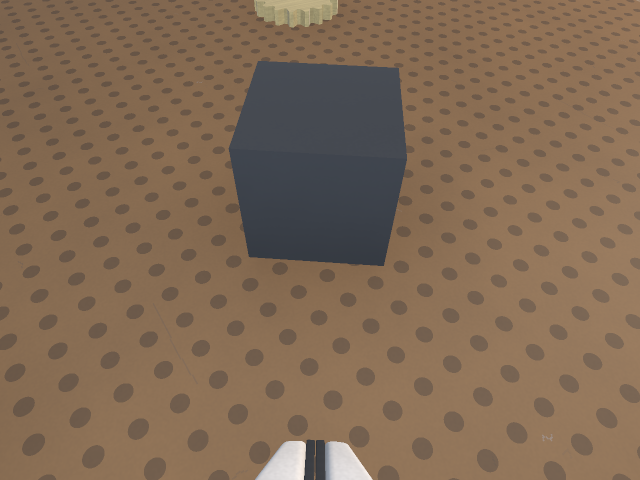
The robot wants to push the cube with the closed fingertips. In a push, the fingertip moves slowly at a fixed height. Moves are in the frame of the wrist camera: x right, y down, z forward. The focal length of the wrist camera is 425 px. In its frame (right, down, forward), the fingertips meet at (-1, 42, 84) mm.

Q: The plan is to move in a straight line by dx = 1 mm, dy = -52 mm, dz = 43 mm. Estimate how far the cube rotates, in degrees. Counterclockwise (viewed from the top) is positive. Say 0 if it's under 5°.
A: 0
